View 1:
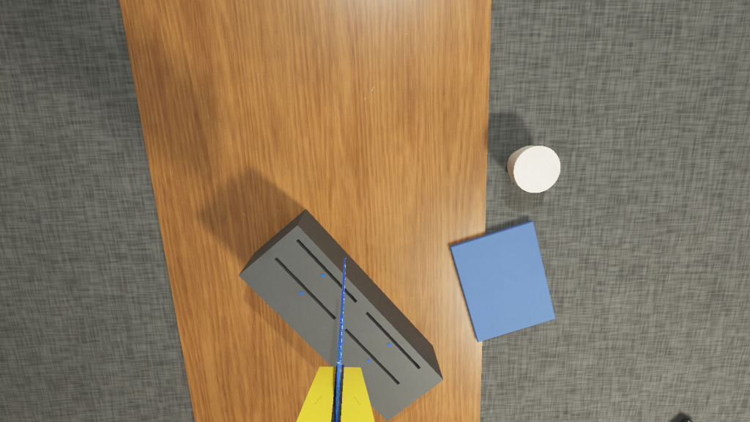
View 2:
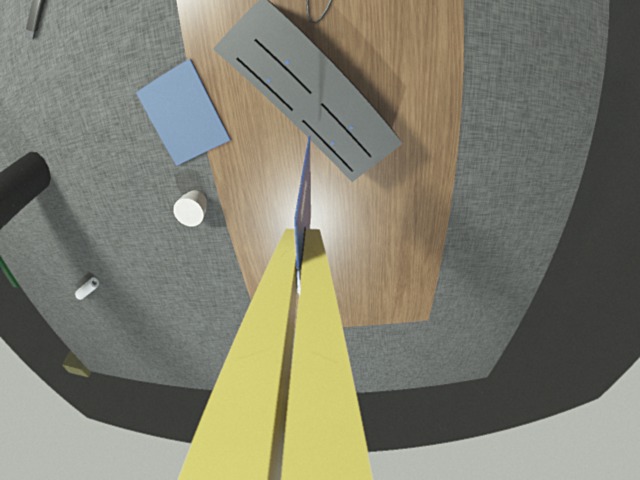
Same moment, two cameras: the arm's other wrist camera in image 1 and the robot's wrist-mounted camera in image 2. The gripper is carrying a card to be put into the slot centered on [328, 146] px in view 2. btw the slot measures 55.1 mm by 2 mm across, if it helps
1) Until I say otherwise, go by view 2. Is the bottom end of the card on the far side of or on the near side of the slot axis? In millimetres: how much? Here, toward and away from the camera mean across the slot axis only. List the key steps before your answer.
View 2: tip at (310, 178), slot at (328, 146)
View 1: tip at (343, 308), slot at (327, 271)
Let g be the gap along the axis, d the offset away from view 2's camera, and s the offset to the right in view 2
s ≈ -11.6 mm
In view 2 it looks 18.5 mm out along the axis: 0.33 g + 0.94 d + 0.07 s = 18.5
In view 1 it looks 16.6 mm out along the axis: 0.39 g - 0.91 d + 0.11 s = 16.6
Solving: g = 51.5 mm, d = 2.4 mm
Final answer: 2.4 mm to the far side
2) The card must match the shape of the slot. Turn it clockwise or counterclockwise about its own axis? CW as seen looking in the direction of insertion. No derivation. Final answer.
Counterclockwise
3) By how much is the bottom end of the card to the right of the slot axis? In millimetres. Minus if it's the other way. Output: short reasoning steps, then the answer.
Tip at (310, 178), slot at (328, 146)
Gap along the axis ≈ 51.2 mm
Pushed straight in, it lands at (312, 149)
Its miss has a component of 15.7 px left
Scale that way ≈ 1.36 px/mm
Offset = 15.7 / 1.36 = 11.5 mm
Final answer: -11.5
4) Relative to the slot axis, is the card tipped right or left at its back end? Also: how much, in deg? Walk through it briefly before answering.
Tip at (310, 178)
50 mm back along its center line: (304, 225)
If it were straight, that would be at (305, 224)
The difference has a component of 1.1 px left
At about 2.17 px/mm, that's 1.1 / 2.17 = 0.5 mm
Its back end leans asin(0.5 / 50) = 1° that way, so its tip points right
Final answer: 1° left
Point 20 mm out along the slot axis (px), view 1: (324, 285)
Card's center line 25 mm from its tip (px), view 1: (341, 334)
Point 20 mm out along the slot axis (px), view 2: (329, 156)
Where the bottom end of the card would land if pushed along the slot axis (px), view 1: (346, 269)
